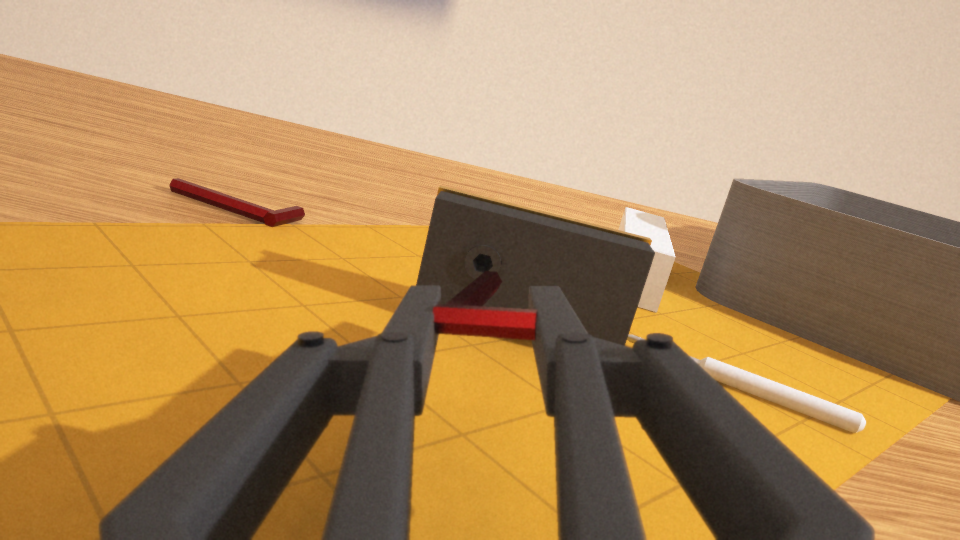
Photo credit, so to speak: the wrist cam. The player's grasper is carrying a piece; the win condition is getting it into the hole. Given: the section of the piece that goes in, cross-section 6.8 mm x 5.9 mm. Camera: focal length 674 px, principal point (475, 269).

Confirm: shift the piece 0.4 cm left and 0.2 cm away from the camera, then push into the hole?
No. Swing the piece's back end 8 degrees right and 6 degrees away from the camera, pivoting on its tip. Roll it 13 degrees clockwise, as seen from its back end. Then make that move, and slide it straight in.

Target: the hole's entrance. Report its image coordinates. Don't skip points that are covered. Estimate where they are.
(482, 263)

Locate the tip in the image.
(491, 281)

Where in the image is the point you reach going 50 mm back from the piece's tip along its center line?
(454, 315)

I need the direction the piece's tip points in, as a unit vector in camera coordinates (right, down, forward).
[0.19, -0.14, 0.97]

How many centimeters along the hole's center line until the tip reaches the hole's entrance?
2.2 cm

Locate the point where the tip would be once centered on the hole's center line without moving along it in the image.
(477, 283)

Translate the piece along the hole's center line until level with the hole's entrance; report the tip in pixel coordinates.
(495, 261)

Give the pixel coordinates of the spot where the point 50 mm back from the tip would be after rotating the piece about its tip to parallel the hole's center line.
(478, 345)
